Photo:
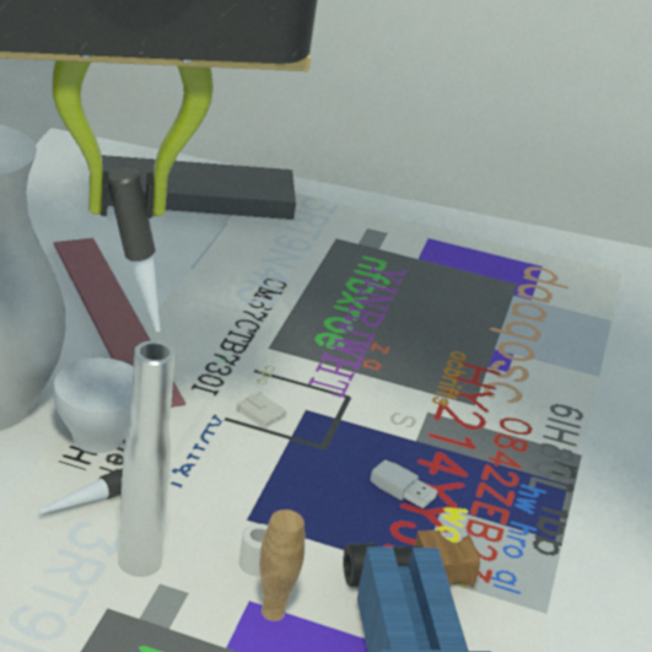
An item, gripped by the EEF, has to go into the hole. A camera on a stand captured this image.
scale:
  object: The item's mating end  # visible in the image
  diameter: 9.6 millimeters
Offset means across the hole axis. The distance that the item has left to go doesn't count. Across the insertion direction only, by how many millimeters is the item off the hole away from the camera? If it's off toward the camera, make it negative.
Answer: -8 mm
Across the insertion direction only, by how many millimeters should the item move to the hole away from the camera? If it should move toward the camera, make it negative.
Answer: +8 mm
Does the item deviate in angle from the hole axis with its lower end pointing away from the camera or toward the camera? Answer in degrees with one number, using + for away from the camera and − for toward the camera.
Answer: -1
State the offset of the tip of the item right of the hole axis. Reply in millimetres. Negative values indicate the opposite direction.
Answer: 1
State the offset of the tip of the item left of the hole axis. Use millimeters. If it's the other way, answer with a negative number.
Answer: -1
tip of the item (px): (157, 330)
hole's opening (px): (154, 351)
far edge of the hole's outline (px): (155, 343)
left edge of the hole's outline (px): (139, 350)
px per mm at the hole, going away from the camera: 1.4
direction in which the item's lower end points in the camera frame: [0.16, 0.82, 0.55]
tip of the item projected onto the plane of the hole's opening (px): (155, 362)
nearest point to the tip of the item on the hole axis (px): (157, 319)
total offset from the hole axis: 8 mm
